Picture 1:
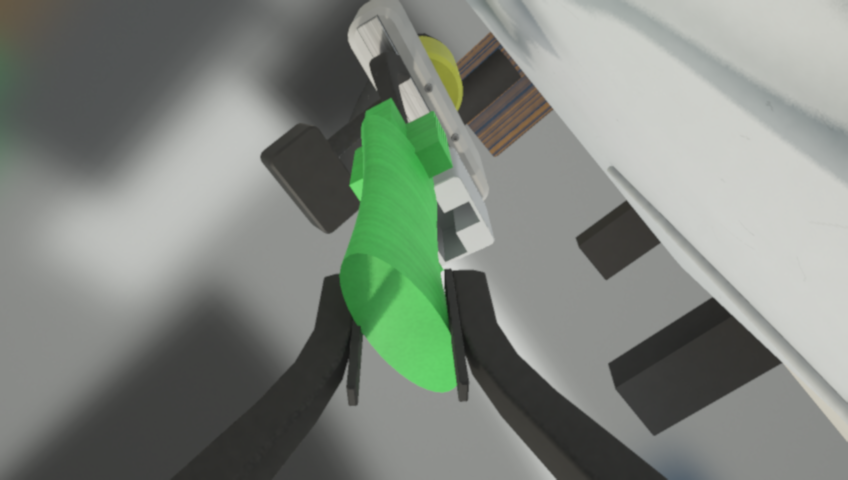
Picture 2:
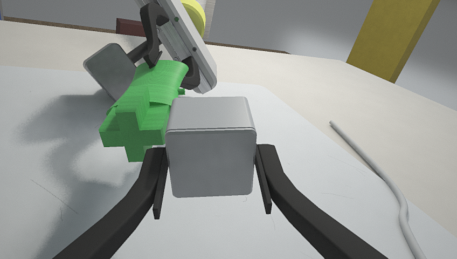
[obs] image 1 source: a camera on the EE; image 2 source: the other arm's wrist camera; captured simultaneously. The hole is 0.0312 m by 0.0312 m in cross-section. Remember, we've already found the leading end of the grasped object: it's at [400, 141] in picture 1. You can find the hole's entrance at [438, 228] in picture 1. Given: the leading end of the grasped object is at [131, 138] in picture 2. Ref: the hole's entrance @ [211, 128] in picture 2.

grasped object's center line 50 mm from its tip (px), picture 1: [401, 212]
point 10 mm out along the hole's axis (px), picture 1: [439, 242]
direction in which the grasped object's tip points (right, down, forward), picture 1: [-0.05, -0.55, 0.84]
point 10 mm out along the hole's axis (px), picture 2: [210, 117]
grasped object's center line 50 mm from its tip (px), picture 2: [151, 94]
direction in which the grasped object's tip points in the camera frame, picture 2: [0.05, 0.54, -0.84]
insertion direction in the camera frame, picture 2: [0.07, 0.55, -0.83]
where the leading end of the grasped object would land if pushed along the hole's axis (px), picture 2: [131, 139]
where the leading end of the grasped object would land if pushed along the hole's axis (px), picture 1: [400, 140]
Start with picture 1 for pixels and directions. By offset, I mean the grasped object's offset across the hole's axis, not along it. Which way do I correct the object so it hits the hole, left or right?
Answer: right
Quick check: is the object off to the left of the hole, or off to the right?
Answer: It's off to the left.
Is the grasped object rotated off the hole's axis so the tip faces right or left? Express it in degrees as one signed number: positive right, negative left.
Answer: -1.4
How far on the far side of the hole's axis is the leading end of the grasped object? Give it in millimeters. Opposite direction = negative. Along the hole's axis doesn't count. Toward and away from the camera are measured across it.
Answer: -37
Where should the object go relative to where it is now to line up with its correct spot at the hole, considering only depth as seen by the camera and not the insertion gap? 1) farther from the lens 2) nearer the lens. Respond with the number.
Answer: 1
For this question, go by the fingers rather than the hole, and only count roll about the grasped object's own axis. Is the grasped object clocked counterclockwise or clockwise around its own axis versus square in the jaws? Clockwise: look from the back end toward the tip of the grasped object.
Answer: counterclockwise
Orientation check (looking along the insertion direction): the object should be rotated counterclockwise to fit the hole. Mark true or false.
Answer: True
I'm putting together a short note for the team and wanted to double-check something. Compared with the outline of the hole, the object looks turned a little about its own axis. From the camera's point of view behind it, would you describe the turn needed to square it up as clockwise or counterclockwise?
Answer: Counterclockwise
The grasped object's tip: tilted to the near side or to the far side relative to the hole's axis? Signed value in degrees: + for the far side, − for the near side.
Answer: -0.7
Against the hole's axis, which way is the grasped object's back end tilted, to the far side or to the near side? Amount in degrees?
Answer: far side, 0.7 degrees
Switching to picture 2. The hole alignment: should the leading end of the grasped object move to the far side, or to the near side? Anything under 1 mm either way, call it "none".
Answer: near side
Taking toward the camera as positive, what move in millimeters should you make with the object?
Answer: 14 mm
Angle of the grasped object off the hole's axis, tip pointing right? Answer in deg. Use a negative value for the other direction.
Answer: -1.4
